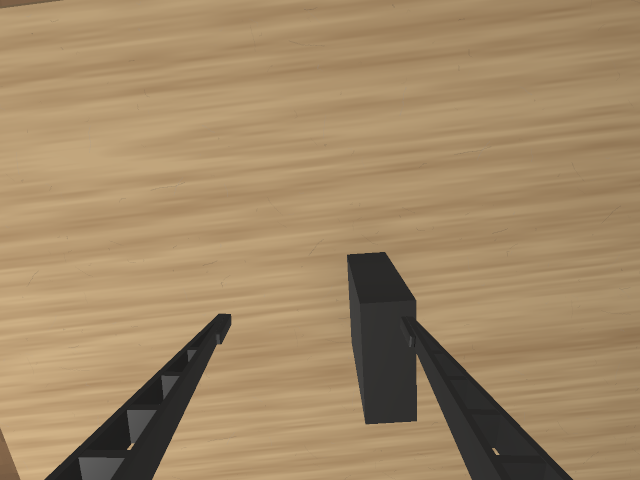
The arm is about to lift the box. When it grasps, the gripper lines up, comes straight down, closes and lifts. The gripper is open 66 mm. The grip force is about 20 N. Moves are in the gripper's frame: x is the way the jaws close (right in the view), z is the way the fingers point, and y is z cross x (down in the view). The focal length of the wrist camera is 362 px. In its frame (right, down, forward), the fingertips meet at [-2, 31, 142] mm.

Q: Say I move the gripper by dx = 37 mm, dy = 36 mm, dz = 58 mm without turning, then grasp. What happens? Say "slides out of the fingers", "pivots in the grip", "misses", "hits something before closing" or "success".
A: success

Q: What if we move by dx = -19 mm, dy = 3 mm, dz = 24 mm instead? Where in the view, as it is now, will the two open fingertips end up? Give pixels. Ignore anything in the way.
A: [202, 300] and [346, 303]

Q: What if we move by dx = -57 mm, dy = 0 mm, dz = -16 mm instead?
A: [56, 336] and [246, 339]

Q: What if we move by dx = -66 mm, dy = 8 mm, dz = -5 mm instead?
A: [56, 342] and [229, 344]

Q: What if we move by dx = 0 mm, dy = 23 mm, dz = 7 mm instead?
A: [237, 360] and [392, 362]

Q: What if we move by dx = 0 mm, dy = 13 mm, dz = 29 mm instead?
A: [247, 315] and [384, 317]

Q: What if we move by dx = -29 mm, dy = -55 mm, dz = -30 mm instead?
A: [91, 181] and [332, 185]

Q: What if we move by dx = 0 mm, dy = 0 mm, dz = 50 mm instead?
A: [254, 275] and [379, 277]

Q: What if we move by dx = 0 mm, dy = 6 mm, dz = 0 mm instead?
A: [232, 332] and [399, 334]
